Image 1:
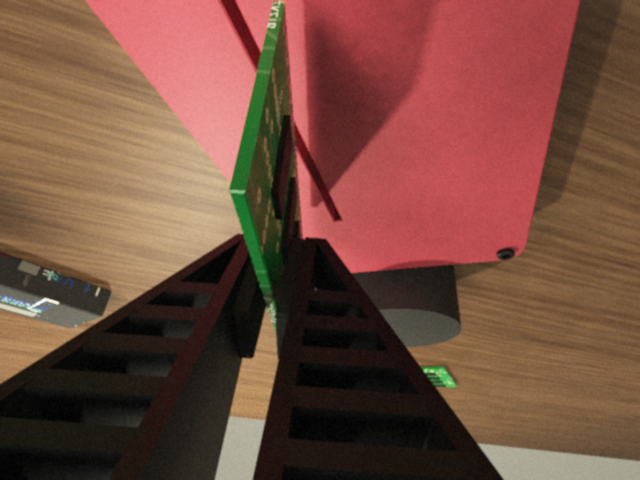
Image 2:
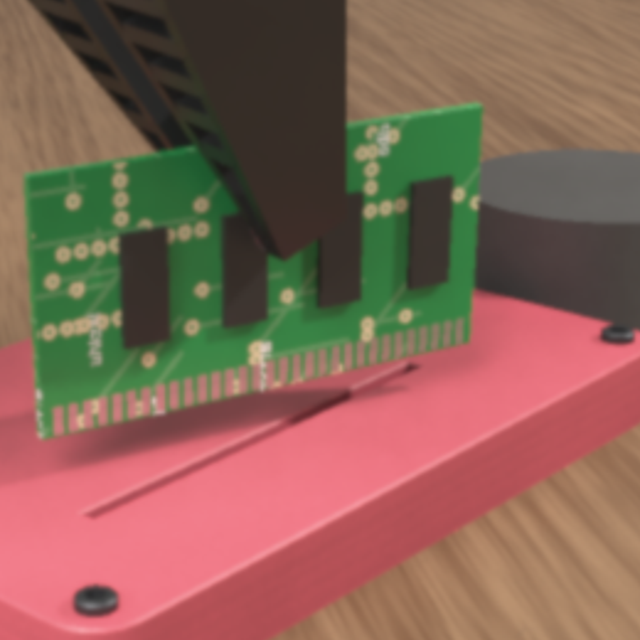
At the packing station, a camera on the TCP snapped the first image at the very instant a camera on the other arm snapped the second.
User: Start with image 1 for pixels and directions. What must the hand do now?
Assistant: Turn the held circuit board 18° counterclockwise, as seen from its back end. Then slide it straight in.

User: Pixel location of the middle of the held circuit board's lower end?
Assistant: (293, 161)

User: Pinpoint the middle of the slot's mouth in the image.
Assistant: (296, 138)

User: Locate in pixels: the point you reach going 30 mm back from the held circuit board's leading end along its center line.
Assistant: (275, 296)

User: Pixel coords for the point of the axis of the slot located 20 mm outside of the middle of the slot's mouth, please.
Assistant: (286, 215)

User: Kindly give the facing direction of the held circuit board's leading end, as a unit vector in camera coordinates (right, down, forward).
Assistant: [0.07, -0.86, 0.51]

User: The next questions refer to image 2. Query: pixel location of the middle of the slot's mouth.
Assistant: (265, 432)

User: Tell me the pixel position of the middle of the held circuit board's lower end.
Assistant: (266, 387)

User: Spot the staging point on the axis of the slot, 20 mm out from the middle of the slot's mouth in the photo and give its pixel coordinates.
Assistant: (266, 288)

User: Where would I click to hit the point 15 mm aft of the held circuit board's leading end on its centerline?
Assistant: (266, 277)

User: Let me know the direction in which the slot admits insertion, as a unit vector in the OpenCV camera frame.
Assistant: [0.02, 0.91, 0.41]

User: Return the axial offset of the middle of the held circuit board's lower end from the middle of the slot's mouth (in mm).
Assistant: 6.4 mm

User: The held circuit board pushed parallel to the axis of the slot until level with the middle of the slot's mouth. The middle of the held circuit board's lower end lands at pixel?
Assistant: (266, 432)

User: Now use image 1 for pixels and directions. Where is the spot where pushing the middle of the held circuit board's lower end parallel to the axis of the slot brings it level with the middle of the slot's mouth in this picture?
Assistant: (296, 138)
